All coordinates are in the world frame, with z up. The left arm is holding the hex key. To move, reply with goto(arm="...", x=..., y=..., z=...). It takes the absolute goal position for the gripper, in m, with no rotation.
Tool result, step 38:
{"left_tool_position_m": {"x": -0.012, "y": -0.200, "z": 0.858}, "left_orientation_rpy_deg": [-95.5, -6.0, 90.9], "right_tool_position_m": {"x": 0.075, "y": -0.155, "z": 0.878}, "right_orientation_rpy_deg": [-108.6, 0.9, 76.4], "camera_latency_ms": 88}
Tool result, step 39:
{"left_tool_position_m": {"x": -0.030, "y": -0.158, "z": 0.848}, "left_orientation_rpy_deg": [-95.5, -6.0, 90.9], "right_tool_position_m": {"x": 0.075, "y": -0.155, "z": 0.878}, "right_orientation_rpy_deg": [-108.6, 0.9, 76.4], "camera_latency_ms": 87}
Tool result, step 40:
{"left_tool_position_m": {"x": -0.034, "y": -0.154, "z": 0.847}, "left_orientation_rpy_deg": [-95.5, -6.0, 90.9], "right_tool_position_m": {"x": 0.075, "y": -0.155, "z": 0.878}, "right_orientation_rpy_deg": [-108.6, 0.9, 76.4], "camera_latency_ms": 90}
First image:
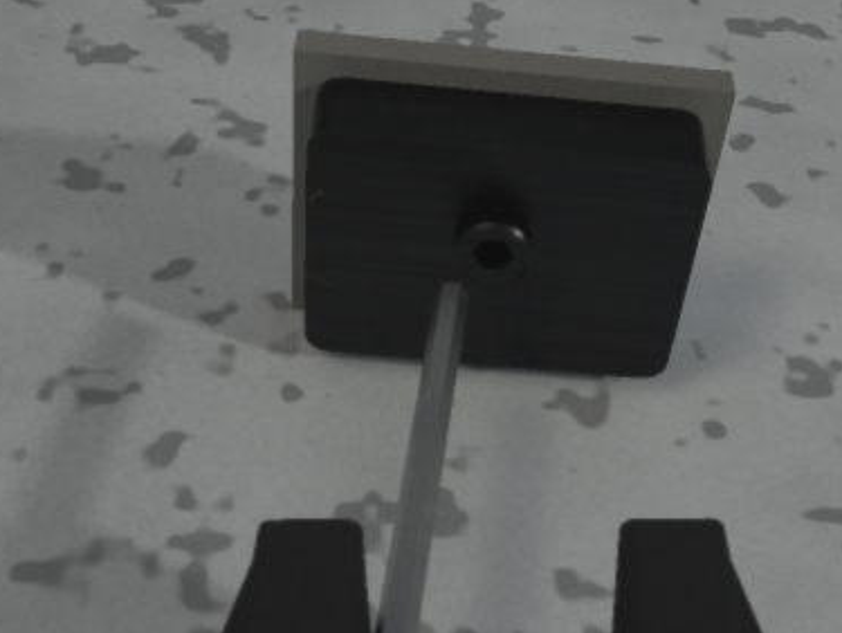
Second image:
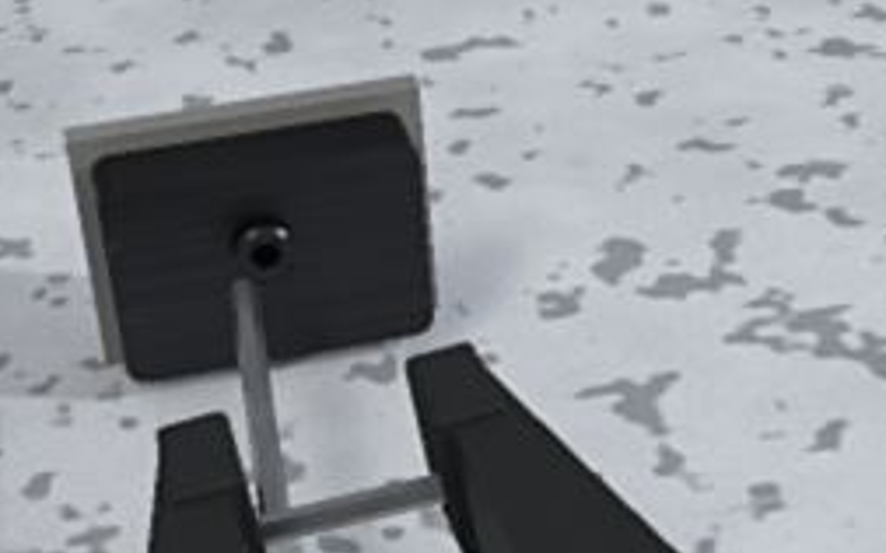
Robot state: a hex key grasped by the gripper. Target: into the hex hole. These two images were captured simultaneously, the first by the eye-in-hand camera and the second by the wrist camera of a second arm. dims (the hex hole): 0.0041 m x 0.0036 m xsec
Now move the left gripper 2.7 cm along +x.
goto(arm="left", x=-0.007, y=-0.154, z=0.847)
